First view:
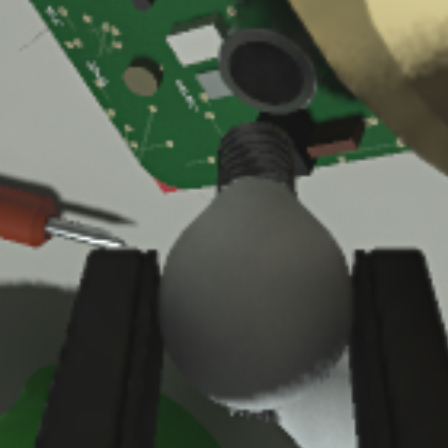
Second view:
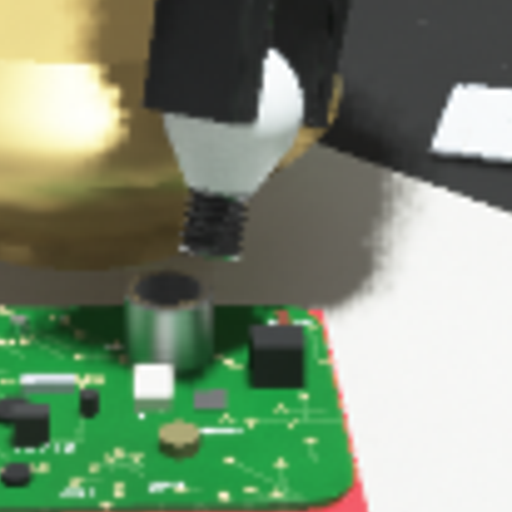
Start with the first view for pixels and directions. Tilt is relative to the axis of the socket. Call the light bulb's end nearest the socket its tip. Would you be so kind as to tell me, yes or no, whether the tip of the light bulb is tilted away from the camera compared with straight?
Yes

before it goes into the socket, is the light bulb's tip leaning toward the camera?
no

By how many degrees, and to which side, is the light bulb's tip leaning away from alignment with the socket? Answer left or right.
18 degrees, left

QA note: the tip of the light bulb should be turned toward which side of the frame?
Right

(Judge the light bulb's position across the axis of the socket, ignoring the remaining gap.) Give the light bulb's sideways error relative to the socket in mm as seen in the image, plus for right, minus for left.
+4 mm

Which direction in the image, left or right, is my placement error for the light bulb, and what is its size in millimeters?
Right, 4 mm

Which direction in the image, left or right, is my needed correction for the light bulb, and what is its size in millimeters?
Left, 4 mm

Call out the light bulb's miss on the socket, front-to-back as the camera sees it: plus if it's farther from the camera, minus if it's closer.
+7 mm

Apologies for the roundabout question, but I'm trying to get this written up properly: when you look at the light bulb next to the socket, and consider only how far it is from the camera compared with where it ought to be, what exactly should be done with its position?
Move it closer to the camera
